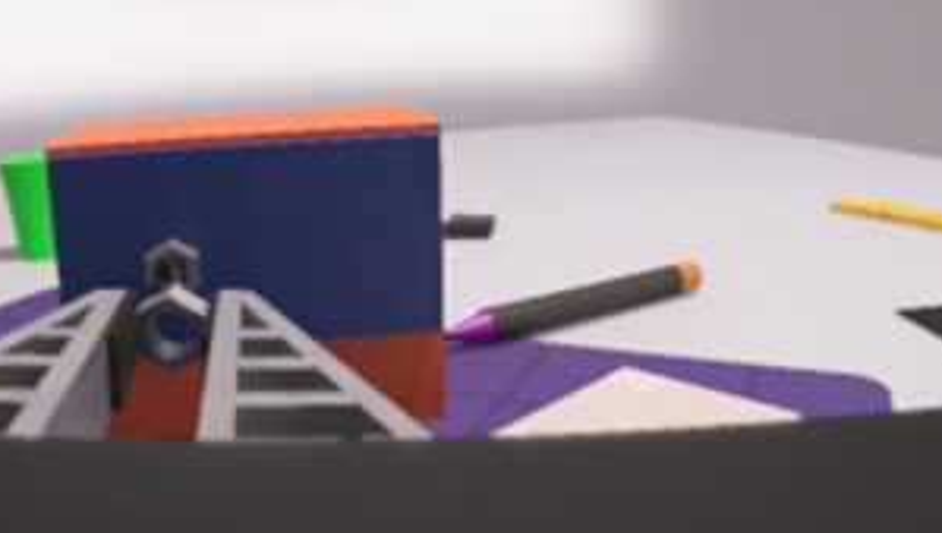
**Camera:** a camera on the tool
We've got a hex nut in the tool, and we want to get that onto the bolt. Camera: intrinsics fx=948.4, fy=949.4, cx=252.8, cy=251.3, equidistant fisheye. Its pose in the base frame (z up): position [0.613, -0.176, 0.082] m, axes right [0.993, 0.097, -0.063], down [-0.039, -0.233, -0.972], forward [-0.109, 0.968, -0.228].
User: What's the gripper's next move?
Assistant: Swing the hex nut's back end 5° right and 4° to the near side, pivoting on its leading end. Move the hex nut 3 mm left and 6 mm to the far side. Then push it straight on.

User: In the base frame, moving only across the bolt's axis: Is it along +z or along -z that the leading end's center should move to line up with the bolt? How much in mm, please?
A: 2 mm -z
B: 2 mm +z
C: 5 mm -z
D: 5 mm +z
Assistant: C

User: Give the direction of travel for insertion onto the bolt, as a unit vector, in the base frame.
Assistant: [-0.10, 1.00, 0.00]

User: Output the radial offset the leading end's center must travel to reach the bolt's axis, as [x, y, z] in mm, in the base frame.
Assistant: [-5.0, -0.5, -4.6]
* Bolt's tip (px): x=163, y=300
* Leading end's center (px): x=177, y=322
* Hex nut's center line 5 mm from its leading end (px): x=170, y=335
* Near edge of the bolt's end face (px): x=167, y=284
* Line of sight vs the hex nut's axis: 22°
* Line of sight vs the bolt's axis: 17°
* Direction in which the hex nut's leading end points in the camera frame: [0.11, -0.26, 0.96]
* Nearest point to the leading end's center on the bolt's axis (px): x=144, y=356
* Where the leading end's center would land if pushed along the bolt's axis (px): x=190, y=272
